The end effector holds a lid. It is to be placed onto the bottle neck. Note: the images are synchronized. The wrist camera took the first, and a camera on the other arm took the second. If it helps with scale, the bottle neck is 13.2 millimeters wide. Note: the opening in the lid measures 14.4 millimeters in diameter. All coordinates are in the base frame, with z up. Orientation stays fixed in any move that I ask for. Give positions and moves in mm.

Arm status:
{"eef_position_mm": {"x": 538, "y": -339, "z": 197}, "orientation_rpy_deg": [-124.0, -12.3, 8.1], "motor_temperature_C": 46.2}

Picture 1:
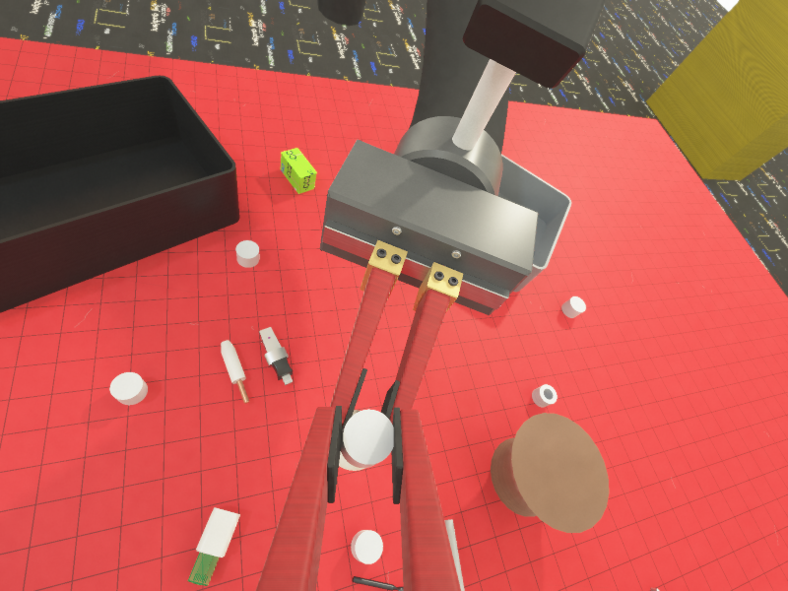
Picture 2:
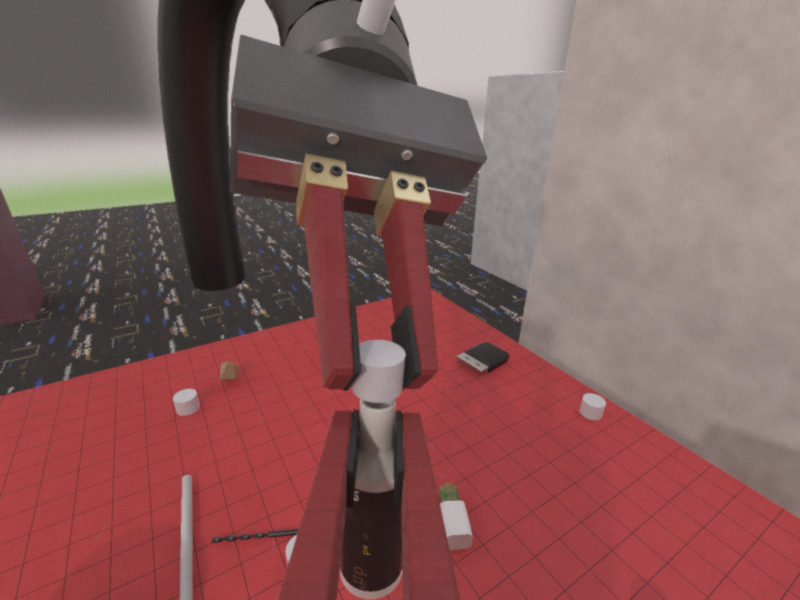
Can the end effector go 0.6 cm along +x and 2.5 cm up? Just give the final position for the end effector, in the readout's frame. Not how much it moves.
{"x": 544, "y": -339, "z": 222}
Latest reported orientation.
[-124.0, -12.3, 8.1]
